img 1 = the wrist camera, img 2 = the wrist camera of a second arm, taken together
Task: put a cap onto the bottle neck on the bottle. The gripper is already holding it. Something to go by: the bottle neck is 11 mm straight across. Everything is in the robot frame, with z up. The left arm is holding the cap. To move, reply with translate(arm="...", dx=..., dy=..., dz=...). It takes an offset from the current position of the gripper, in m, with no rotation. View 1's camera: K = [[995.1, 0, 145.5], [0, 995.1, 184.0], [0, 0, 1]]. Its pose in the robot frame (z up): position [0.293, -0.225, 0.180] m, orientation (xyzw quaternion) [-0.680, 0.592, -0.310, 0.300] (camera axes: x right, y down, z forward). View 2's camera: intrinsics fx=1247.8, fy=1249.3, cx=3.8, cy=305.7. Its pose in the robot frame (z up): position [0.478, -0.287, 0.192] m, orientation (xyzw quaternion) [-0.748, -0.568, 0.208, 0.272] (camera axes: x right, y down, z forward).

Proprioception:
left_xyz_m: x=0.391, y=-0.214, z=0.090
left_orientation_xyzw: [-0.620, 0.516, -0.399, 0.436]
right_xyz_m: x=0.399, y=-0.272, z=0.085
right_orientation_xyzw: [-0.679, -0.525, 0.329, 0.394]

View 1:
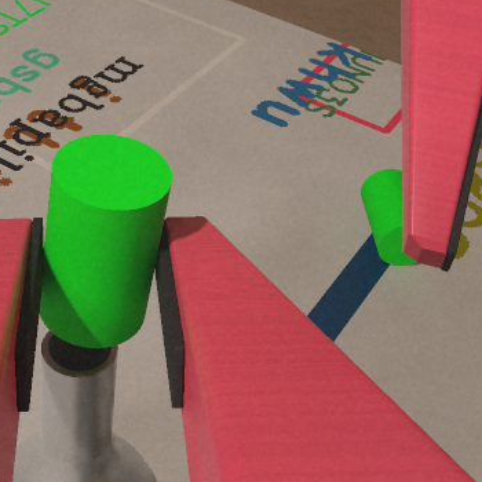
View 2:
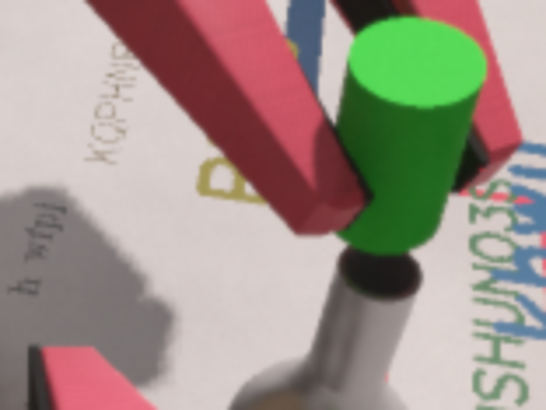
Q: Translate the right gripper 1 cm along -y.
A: translate(arm="right", dx=0.000, dy=-0.010, dz=0.000)

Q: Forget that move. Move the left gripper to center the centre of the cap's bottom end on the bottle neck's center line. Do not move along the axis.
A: translate(arm="left", dx=0.001, dy=0.002, dz=0.000)
